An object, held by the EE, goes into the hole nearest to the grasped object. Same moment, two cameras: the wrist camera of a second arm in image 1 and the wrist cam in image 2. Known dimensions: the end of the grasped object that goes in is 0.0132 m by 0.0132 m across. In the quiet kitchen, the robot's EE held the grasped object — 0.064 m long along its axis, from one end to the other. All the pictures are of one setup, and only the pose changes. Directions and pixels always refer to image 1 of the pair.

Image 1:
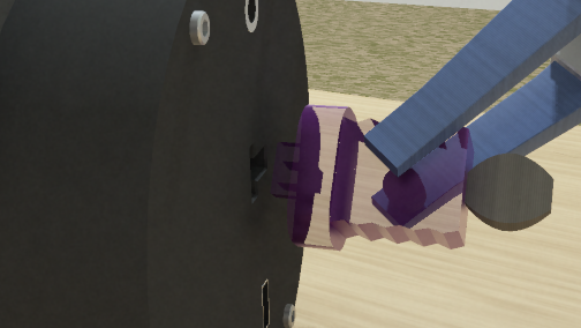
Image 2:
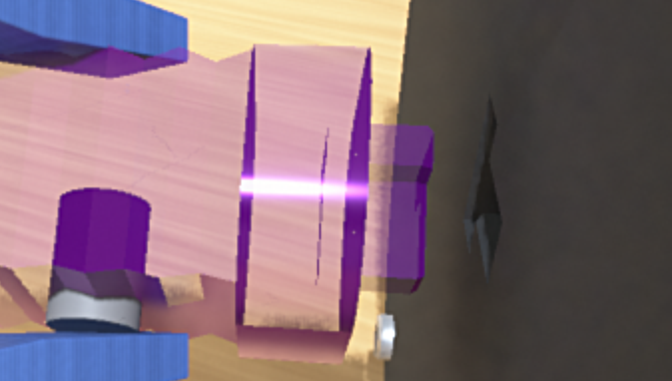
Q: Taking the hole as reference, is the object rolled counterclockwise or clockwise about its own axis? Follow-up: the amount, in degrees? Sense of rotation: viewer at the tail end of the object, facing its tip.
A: Clockwise, 34.6°

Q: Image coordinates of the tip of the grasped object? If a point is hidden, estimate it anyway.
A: [279, 174]

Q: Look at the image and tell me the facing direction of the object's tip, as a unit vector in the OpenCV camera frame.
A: [-0.93, -0.08, 0.37]

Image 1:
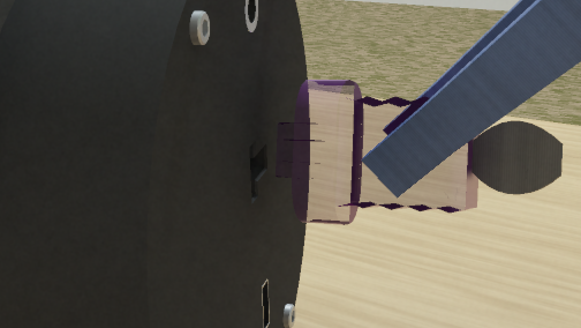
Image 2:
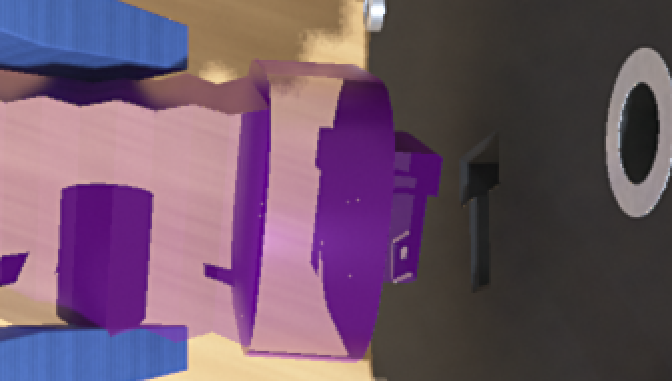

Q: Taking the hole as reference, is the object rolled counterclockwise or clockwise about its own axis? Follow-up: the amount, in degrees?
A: Clockwise, 20.9°

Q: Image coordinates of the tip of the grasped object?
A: [284, 150]

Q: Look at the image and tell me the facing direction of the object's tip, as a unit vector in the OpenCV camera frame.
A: [-0.91, -0.04, 0.42]

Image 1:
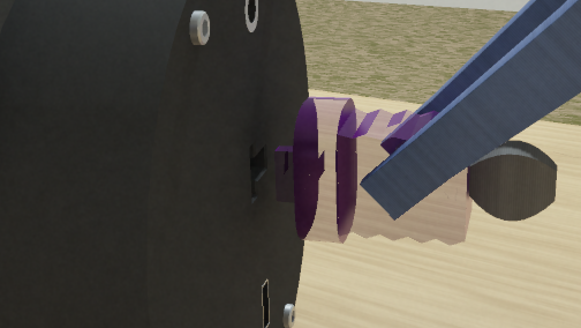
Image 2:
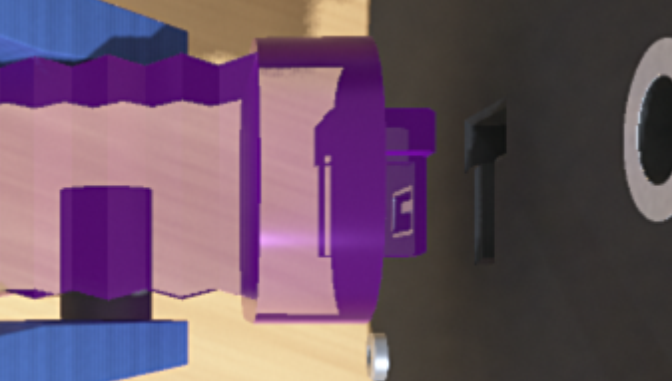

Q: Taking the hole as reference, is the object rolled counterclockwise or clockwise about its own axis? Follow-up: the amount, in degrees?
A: 0.0°

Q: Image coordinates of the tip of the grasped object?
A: [281, 167]

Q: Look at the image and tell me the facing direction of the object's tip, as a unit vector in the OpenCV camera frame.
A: [-0.93, -0.06, 0.36]

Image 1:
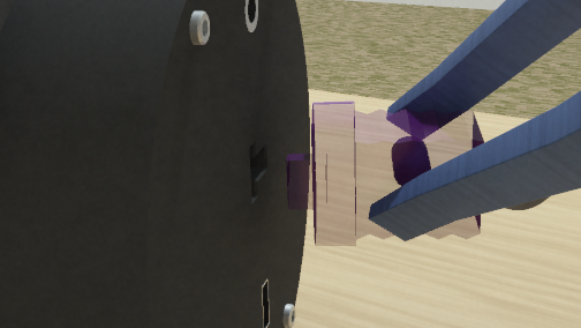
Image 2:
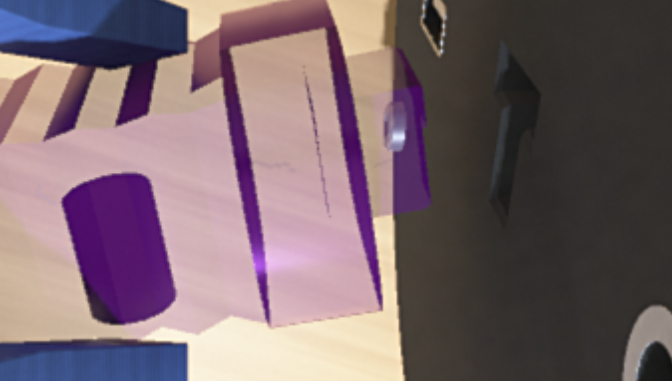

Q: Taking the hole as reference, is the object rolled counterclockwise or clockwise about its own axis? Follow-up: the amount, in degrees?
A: Counterclockwise, 3.3°

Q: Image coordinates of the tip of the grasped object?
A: [288, 174]

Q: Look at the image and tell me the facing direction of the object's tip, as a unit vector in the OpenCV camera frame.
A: [-0.98, 0.02, 0.18]

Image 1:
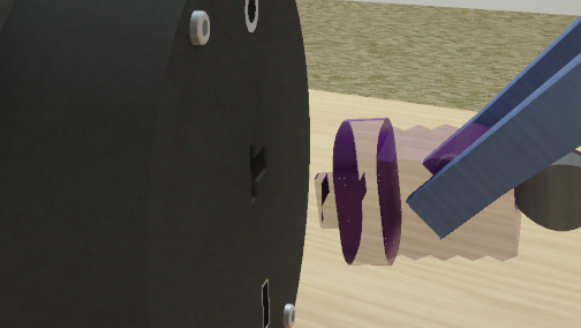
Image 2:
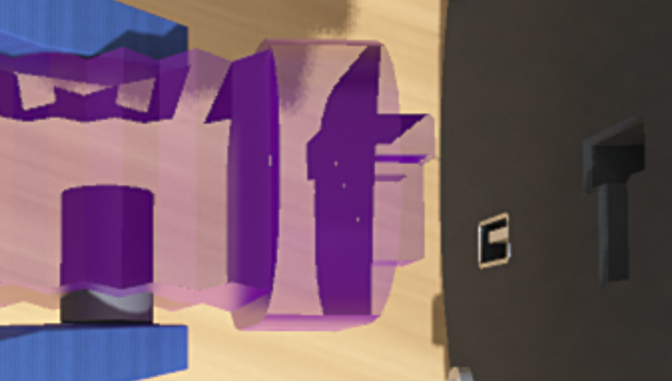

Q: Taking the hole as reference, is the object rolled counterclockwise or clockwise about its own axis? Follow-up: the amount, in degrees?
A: Counterclockwise, 3.0°

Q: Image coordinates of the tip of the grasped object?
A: [322, 192]

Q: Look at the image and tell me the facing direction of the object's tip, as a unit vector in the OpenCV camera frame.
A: [-0.92, 0.02, 0.39]
